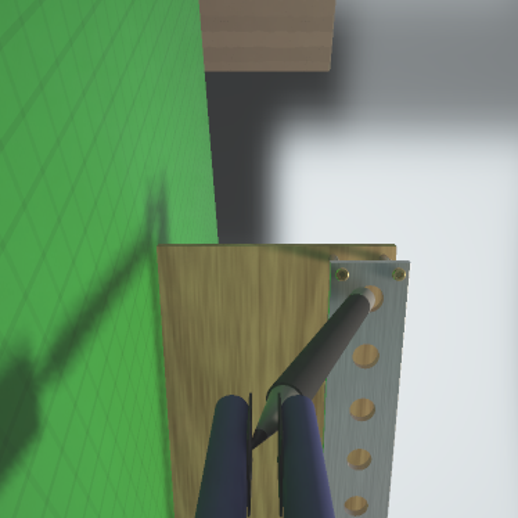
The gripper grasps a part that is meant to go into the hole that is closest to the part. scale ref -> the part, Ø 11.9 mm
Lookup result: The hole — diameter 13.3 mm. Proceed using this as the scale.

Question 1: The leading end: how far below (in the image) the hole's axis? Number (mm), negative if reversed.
-0.9
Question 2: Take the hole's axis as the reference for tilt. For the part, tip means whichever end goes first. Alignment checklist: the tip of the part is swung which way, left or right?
right
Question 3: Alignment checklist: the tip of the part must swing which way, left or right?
left
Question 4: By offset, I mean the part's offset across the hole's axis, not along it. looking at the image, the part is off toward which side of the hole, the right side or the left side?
the left side
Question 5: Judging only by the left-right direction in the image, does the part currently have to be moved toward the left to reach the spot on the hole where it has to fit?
No
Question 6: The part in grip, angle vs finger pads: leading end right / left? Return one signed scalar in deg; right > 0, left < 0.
21
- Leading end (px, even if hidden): (362, 298)
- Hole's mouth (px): (369, 299)
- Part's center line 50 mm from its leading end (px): (337, 331)
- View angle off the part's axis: 19 degrees
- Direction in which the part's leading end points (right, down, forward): [0.36, -0.30, 0.89]
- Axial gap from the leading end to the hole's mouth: 2.8 mm
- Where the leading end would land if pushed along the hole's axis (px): (361, 297)
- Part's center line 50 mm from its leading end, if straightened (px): (385, 335)
